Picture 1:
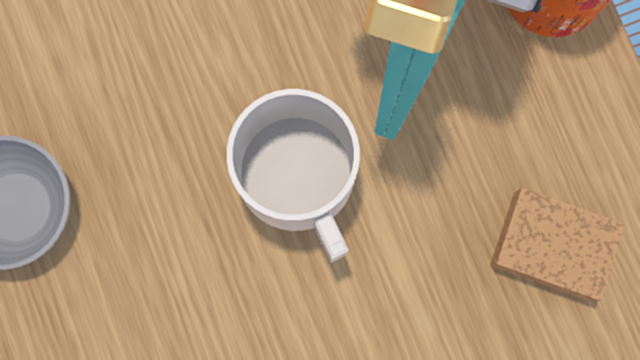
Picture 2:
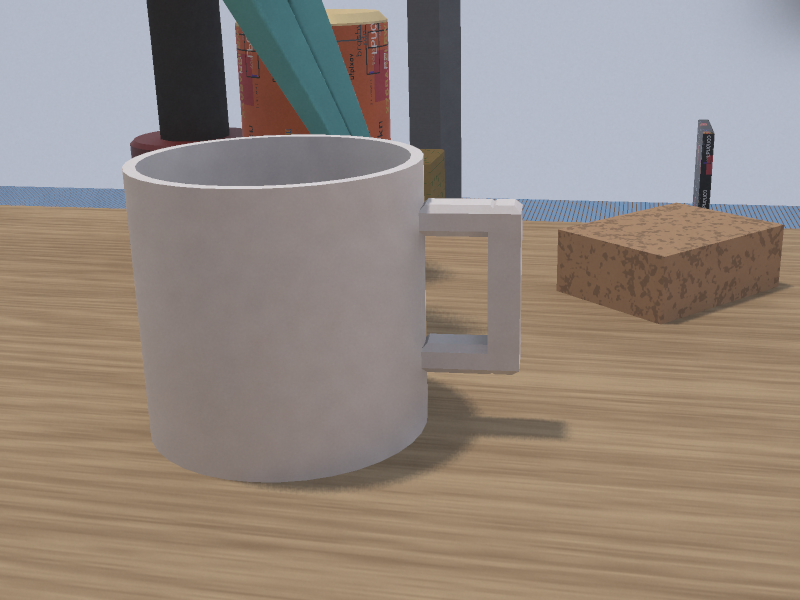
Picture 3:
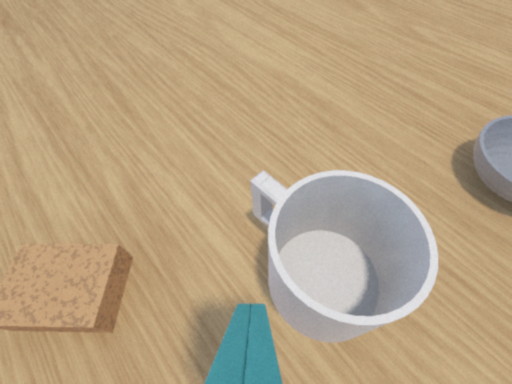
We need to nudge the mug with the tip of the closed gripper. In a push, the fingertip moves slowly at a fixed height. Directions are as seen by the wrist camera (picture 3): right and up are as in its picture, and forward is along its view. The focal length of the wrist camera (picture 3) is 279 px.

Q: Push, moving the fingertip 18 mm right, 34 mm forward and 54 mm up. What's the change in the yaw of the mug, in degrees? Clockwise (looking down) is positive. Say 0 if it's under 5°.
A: 35

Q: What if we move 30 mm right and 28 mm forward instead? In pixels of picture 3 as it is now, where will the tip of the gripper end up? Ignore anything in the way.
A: (303, 289)

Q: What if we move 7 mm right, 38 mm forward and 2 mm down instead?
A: (264, 286)

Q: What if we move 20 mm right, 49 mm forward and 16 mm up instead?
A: (283, 254)

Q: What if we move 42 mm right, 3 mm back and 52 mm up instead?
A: (338, 203)

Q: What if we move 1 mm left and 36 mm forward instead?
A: (251, 285)

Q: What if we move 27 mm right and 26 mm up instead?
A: (305, 257)

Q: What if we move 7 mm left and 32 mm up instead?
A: (237, 243)

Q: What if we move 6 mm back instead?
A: (251, 315)
